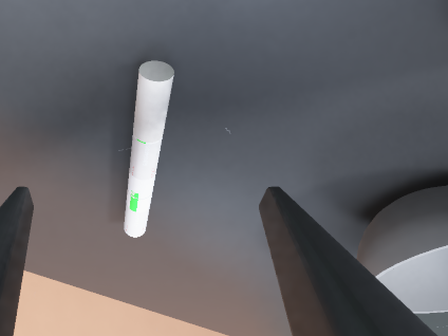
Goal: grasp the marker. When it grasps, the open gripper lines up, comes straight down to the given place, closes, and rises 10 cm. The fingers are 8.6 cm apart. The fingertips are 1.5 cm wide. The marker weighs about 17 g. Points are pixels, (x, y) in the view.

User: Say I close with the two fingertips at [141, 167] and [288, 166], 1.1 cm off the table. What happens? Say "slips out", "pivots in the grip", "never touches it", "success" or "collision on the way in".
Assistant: collision on the way in
